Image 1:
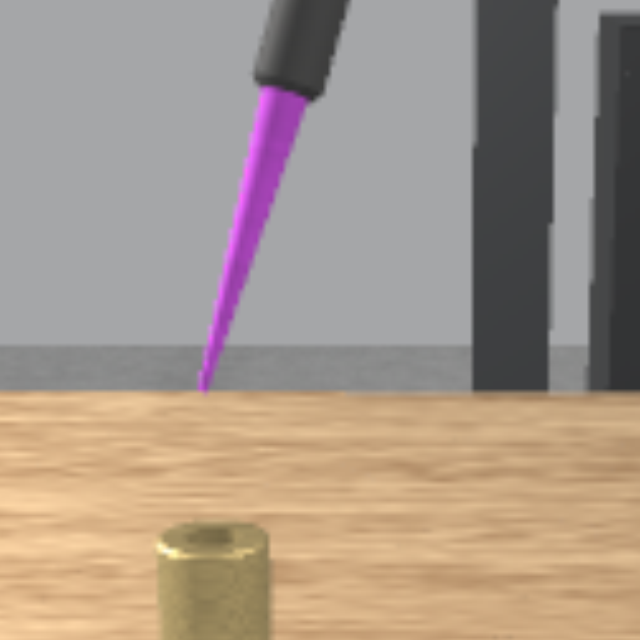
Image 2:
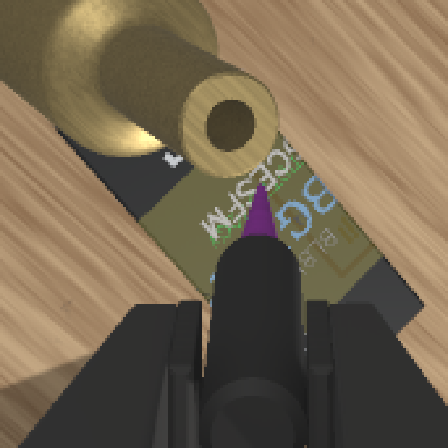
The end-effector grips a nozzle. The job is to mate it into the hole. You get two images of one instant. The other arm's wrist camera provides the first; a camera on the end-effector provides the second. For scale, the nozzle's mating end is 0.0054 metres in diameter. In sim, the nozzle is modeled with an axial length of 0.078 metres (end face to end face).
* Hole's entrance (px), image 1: (212, 536)
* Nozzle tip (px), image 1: (202, 392)
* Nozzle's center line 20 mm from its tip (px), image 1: (249, 222)
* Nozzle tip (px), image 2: (261, 188)
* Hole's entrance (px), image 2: (230, 125)
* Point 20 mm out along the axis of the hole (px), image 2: (290, 162)
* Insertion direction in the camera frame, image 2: [-0.35, -0.04, 0.94]
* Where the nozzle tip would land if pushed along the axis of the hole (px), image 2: (214, 157)
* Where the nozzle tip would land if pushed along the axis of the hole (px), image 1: (207, 525)
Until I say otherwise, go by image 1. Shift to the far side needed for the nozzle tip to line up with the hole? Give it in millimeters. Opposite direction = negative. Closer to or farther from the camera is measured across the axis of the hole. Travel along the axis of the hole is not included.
-4
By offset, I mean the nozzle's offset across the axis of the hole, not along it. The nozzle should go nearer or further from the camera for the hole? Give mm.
Nearer, 4 mm.
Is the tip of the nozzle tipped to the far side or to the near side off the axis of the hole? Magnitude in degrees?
12 degrees to the near side
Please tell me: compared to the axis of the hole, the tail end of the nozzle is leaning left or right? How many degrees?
18 degrees right
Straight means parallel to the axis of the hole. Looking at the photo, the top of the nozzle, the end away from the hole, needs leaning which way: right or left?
left
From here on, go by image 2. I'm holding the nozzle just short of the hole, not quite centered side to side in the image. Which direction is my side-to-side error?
Leftward.
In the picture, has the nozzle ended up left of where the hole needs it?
Yes
